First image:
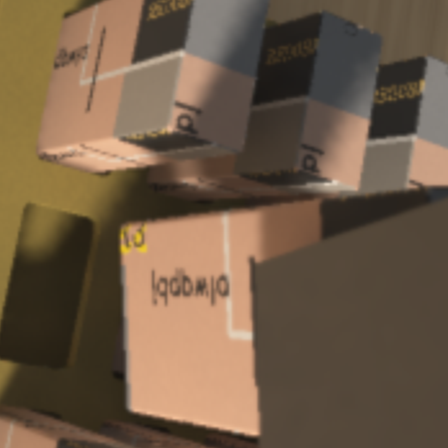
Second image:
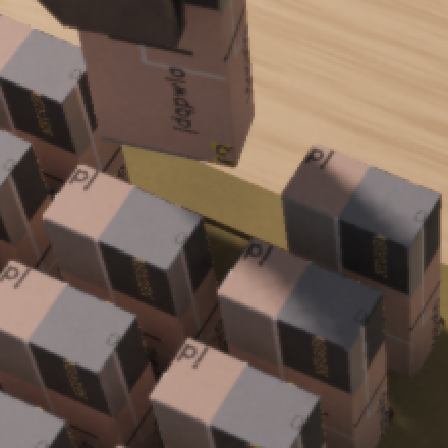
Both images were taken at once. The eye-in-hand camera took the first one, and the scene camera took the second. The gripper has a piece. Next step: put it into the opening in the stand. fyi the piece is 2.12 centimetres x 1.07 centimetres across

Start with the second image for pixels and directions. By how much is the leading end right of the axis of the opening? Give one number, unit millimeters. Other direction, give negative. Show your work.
Leading end at [178, 126], opening at [213, 255]
Gap along the axis ≈ 34.0 mm
Pushed straight in, it lands at [203, 250]
Its miss has a component of 8.9 px left
Scale that way ≈ 6.03 px/mm
Offset = 8.9 / 6.03 = 1.5 mm
So: -1.5
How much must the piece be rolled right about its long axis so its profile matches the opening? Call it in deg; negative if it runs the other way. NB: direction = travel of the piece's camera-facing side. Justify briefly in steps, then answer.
Across its leading end, its midline runs from [110, 111] to [246, 141]
Matched to the opening, that would run from [117, 99] to [239, 153]
So it's rolled about 13° right
So: -13
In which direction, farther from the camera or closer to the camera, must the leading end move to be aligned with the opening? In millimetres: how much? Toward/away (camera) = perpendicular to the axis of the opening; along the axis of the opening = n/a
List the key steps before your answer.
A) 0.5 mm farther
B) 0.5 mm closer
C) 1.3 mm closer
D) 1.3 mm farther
The second image: leading end at [178, 126], opening at [213, 255]
The first image: leading end at [164, 314], opening at [49, 286]
Let g be the gap along the axis, d the offset away from the second image's camera, and s the offset to the right in the second image
s ≈ -1.5 mm
In the second image it looks 19.9 mm out along the axis: 0.55 g + 0.83 d = 19.9
In the first image it looks 13.4 mm out along the axis: 0.4 g - 0.77 d - 0.5 s = 13.4
Solving: g = 34.2 mm, d = 1.3 mm
So: C
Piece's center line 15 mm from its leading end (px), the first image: [237, 316]
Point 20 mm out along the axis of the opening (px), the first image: [113, 292]
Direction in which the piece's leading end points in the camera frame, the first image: [-0.55, 0.06, 0.83]
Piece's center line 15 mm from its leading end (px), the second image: [169, 63]
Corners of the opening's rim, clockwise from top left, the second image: [172, 202], [291, 252], [255, 310], [134, 258]
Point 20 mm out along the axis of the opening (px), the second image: [199, 185]
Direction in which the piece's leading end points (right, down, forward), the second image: [-0.03, 0.45, 0.89]
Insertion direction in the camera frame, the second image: [0.01, 0.47, 0.88]
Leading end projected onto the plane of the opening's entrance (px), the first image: [46, 300]
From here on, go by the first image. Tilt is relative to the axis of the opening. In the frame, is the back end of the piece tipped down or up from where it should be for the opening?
up
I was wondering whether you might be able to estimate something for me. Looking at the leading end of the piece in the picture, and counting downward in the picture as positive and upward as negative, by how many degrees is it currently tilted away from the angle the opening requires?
+3°
